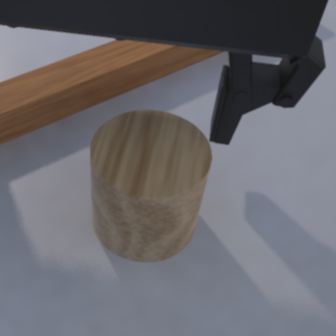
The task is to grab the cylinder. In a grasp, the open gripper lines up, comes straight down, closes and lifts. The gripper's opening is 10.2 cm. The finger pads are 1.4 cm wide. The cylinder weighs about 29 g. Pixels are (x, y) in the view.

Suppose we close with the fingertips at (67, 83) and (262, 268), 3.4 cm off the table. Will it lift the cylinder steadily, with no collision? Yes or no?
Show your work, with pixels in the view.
Way in: clear.
The fingers overlap it by 0.4 cm from their tips.
Width at the pads: 3.9 cm
Once gripped, the pads press on it head-on.
Weight: about 29 g
Center of mass: (146, 186), 0.1 cm horizontally from the middle of where it's gripped
The pads can hold that.
Answer: Yes
